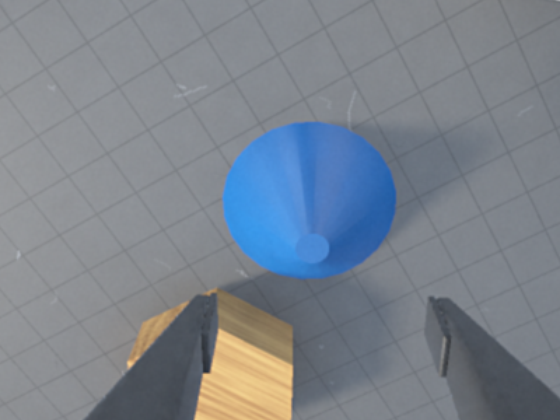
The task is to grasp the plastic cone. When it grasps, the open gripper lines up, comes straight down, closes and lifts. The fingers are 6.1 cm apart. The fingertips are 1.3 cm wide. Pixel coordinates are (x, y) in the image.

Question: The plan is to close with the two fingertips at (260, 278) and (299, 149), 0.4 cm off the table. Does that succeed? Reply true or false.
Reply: false
